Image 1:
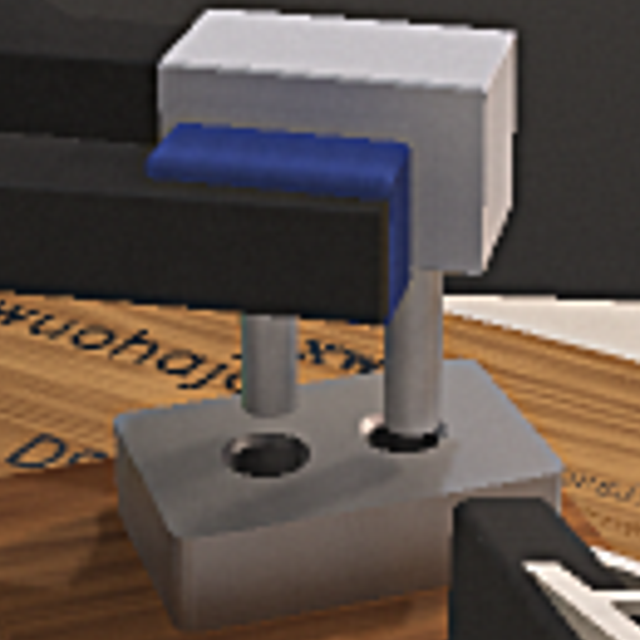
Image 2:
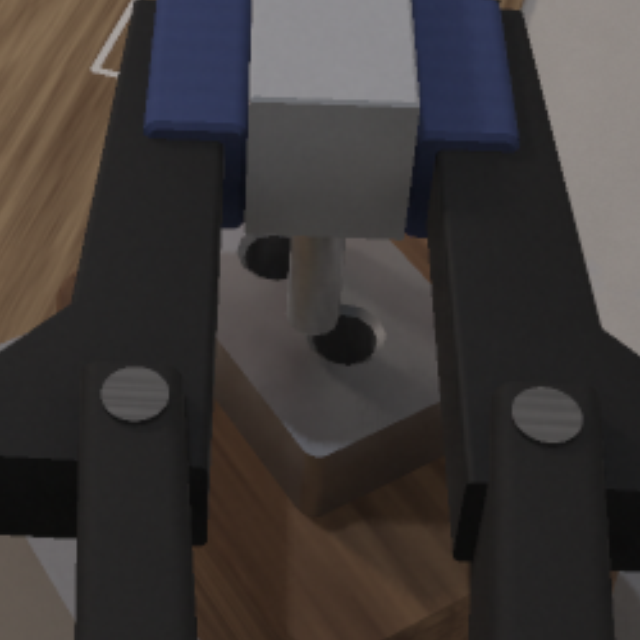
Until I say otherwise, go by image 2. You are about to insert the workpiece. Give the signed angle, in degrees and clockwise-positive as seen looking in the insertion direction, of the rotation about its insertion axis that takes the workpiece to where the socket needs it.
-33.1°
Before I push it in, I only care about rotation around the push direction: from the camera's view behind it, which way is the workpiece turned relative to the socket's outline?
Clockwise
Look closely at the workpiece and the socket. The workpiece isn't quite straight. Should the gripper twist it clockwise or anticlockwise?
anticlockwise
